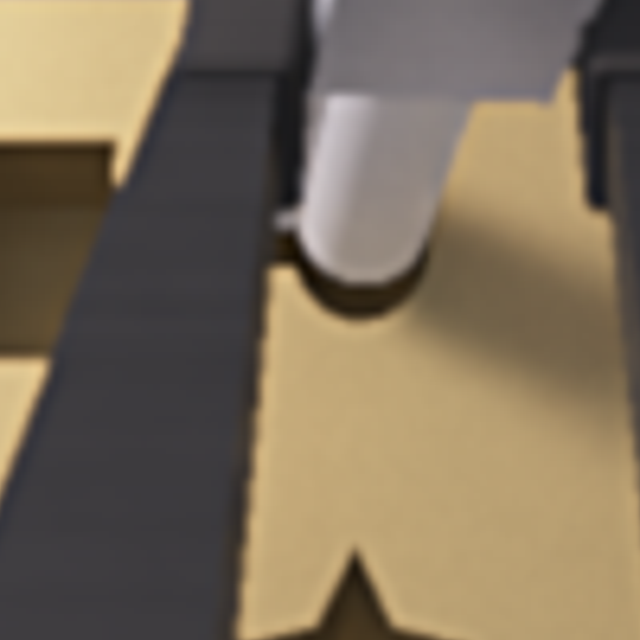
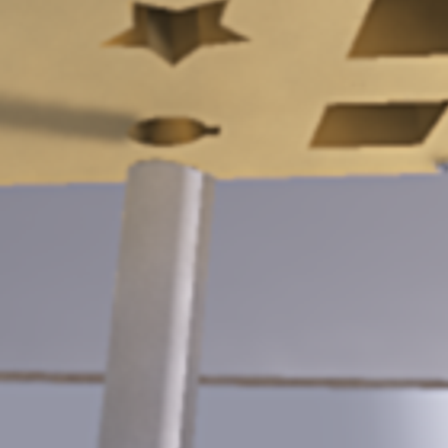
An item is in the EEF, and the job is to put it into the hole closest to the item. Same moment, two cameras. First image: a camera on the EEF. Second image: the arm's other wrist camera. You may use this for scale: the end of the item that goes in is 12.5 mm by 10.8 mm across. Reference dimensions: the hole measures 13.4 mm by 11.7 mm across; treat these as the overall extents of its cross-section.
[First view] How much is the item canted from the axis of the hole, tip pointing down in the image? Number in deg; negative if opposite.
+3
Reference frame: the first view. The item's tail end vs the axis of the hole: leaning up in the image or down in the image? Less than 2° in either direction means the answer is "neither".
up
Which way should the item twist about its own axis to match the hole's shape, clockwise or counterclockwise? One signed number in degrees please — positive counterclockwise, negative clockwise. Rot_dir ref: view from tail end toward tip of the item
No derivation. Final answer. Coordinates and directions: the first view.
0
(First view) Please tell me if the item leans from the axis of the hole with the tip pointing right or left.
left
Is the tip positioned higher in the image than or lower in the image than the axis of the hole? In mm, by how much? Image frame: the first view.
1.3 mm higher
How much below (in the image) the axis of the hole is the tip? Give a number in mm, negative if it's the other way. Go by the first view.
-1.3
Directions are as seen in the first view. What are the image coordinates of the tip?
(363, 213)
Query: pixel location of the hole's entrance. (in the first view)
(360, 245)
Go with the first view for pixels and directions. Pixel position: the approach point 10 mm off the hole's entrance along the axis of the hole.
(354, 216)
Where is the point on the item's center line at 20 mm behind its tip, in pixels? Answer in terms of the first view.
(386, 133)
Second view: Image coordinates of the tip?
(165, 169)
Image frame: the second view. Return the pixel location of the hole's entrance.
(167, 132)
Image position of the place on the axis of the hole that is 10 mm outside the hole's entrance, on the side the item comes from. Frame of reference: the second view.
(170, 198)
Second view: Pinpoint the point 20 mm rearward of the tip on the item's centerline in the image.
(151, 308)
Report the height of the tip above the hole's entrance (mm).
5.2
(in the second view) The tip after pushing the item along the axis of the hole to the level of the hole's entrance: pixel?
(163, 135)
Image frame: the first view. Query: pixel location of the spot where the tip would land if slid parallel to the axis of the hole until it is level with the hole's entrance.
(365, 229)
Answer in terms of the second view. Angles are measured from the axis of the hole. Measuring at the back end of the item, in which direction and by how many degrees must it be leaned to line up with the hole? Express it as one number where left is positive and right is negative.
-8°
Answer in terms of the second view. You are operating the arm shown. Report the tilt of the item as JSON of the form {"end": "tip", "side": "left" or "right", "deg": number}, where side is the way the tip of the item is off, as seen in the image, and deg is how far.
{"end": "tip", "side": "right", "deg": 8}
